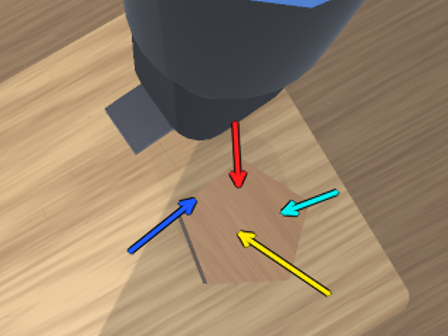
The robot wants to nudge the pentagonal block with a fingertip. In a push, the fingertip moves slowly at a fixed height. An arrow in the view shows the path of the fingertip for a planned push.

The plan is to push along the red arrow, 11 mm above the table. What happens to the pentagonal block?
It slides along with almost no turn.
